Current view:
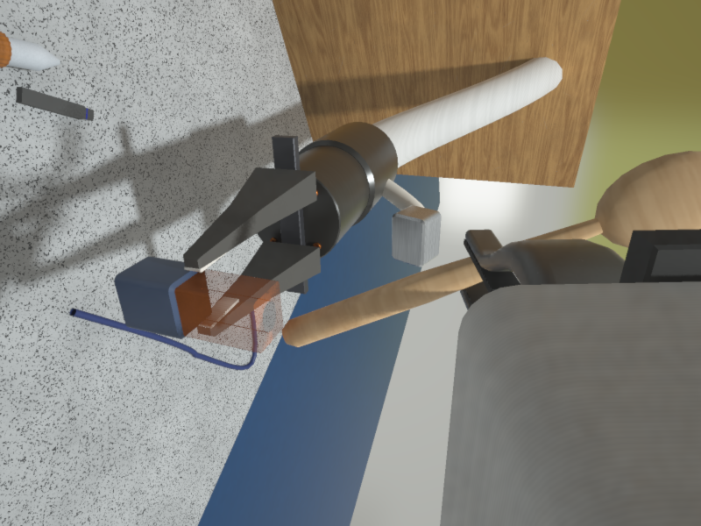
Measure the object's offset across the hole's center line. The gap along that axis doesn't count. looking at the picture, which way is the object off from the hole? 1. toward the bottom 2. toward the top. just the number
1
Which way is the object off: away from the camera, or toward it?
away
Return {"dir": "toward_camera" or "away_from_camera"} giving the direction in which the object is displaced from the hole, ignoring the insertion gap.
{"dir": "away_from_camera"}
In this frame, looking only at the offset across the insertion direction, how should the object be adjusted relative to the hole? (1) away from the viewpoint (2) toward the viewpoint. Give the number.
2
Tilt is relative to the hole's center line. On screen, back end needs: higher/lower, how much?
Lower, 27°
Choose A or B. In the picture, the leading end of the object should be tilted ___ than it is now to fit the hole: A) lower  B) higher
B
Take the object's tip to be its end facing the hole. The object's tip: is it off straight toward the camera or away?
Away, by 8°.
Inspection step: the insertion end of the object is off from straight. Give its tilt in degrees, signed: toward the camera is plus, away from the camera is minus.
-8°
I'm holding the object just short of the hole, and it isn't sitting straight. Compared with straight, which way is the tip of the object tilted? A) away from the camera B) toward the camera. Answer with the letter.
A
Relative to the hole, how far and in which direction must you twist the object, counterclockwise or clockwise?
Twist it 17° counterclockwise.
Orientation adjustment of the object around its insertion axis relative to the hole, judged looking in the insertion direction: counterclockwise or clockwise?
counterclockwise
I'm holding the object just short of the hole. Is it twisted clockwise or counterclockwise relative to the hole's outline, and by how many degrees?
Clockwise, 17 degrees.
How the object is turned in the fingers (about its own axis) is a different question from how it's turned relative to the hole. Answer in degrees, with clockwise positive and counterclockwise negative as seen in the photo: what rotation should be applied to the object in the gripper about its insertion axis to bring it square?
-20°
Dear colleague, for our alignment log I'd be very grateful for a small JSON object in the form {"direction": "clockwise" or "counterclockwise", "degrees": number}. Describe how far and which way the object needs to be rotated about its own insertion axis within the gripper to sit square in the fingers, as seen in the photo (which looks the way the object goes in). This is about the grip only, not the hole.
{"direction": "counterclockwise", "degrees": 20}
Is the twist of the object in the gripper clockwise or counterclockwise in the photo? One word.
clockwise
